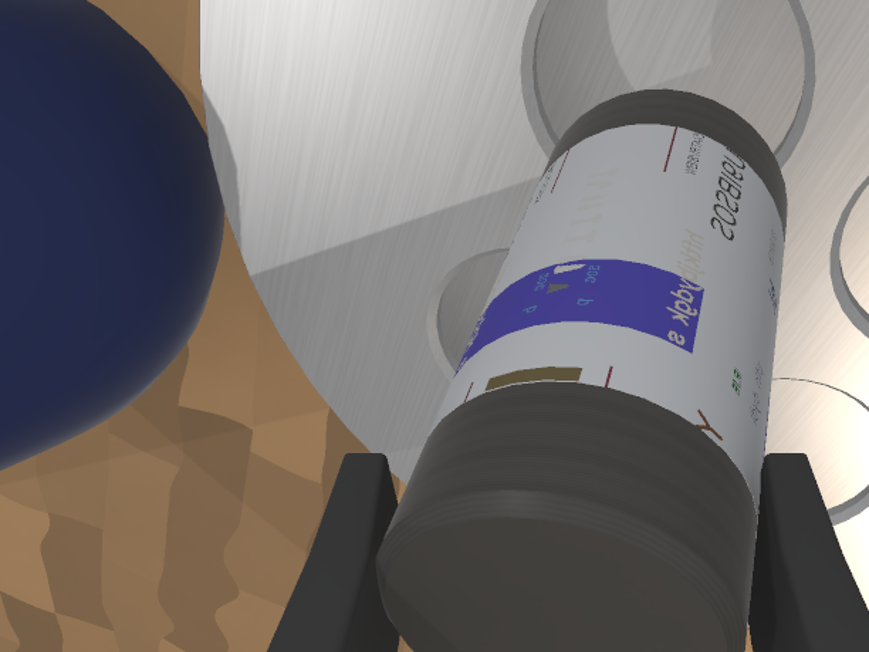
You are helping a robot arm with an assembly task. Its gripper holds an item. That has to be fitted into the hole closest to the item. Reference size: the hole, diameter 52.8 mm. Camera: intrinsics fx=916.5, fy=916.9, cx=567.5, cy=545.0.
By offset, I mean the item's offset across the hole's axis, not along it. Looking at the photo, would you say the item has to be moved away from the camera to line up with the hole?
No
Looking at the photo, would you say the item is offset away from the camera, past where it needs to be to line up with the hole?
Yes
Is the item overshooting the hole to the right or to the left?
right
